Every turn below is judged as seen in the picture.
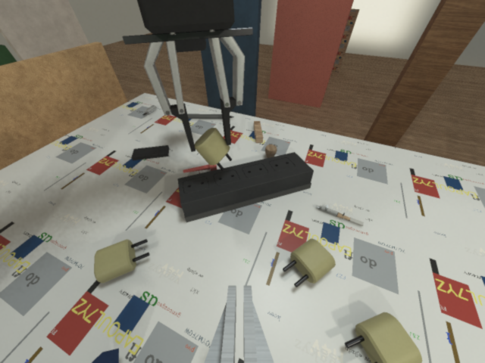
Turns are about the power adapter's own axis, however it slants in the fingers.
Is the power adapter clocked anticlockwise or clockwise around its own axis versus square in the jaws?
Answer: anticlockwise

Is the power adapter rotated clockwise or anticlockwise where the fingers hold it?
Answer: anticlockwise
